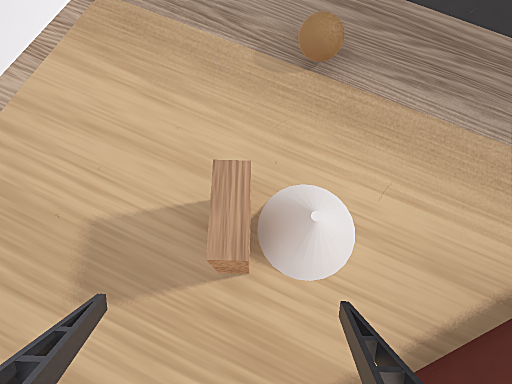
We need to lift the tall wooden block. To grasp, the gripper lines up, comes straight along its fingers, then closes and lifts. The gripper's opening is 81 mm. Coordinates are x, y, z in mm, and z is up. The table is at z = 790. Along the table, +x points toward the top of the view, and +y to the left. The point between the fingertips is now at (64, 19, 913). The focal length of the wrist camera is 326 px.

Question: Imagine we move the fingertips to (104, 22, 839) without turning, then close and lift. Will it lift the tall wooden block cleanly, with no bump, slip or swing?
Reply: Yes.

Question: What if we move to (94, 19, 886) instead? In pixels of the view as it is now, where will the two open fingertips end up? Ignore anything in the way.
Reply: (140, 234) and (317, 239)

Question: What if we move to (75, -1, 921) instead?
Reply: (159, 267) and (399, 274)

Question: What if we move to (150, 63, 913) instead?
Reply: (34, 93) and (221, 98)

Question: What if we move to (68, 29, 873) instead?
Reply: (120, 293) and (294, 299)

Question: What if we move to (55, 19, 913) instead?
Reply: (102, 328) and (341, 336)

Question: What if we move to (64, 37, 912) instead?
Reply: (56, 301) and (286, 308)

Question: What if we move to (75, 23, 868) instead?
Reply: (139, 278) and (305, 283)

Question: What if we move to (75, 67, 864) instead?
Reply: (53, 280) and (215, 285)
